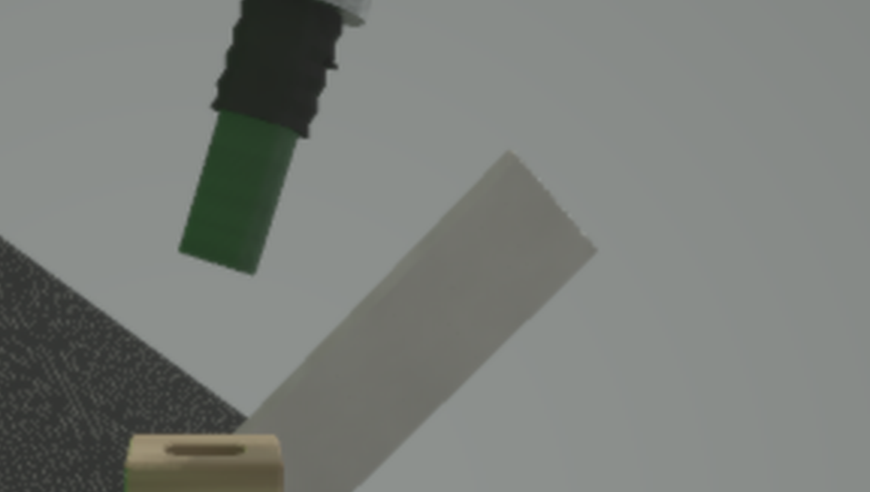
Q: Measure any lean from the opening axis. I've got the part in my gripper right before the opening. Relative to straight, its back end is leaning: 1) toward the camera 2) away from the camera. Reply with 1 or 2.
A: 2

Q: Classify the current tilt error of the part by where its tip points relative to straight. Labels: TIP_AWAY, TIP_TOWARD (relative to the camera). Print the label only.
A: TIP_TOWARD

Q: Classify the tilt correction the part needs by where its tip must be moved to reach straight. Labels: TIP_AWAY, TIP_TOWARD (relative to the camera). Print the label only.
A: TIP_AWAY

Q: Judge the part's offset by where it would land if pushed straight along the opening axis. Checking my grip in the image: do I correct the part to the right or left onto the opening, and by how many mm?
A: Left, 1.2 mm

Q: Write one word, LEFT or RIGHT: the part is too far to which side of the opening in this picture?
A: RIGHT

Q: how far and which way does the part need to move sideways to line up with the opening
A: 1.2 mm left

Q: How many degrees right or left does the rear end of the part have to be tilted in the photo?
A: 17.1° left.

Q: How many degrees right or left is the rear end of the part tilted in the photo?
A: 17.1° right.
